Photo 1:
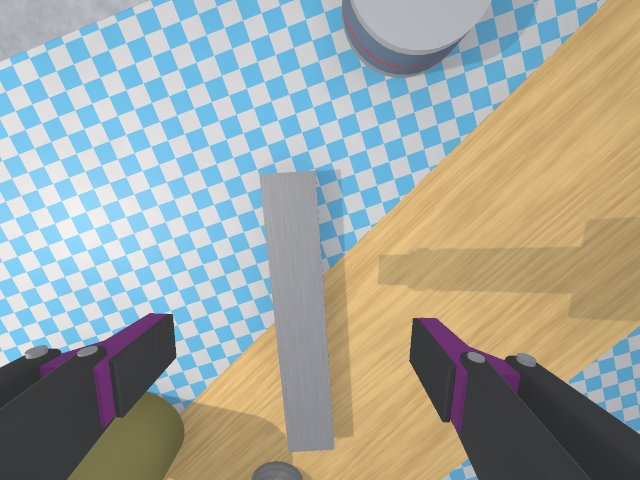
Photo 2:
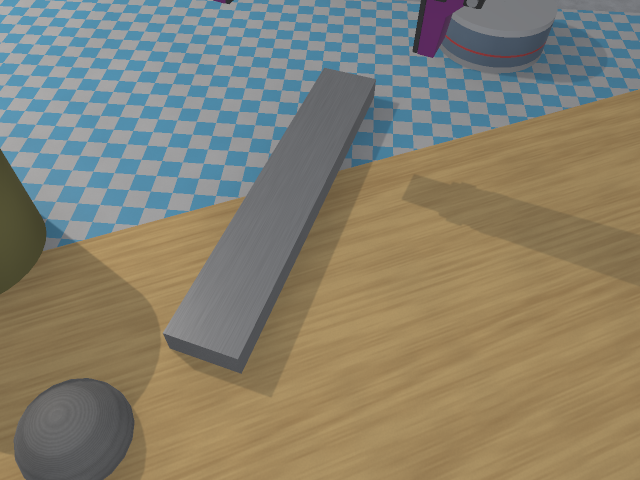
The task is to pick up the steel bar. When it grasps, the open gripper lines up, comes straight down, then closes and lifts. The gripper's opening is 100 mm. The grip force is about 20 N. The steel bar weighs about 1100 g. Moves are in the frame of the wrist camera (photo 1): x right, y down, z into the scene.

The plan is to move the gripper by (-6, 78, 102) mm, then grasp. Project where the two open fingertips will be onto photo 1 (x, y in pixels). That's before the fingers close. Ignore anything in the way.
(238, 384) and (359, 386)

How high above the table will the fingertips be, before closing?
12 mm

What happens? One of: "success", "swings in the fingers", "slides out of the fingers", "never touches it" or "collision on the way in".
swings in the fingers
